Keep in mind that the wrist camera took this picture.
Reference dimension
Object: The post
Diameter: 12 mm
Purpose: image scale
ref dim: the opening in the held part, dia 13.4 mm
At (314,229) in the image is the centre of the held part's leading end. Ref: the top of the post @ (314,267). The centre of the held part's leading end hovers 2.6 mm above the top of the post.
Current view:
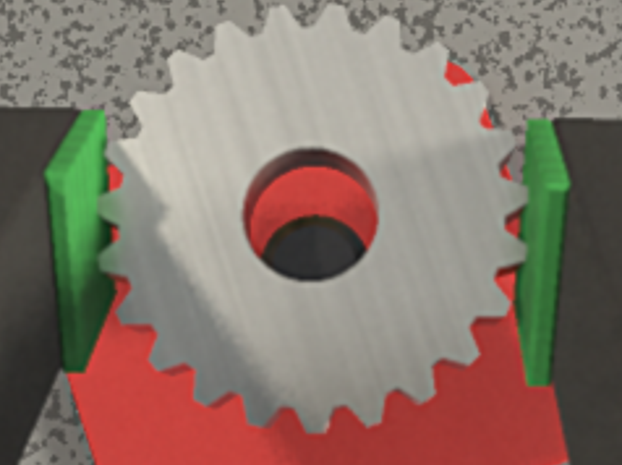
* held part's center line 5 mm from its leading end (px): (312,221)
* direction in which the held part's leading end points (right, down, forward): [0.04, 0.11, 0.99]
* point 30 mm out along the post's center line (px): (302,216)
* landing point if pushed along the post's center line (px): (315,234)
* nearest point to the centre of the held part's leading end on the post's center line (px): (313,263)
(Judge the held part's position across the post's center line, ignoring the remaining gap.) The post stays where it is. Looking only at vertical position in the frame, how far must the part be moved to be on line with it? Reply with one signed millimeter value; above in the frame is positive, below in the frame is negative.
-3.6 mm
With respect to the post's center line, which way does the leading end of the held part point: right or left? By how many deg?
0.4 degrees right
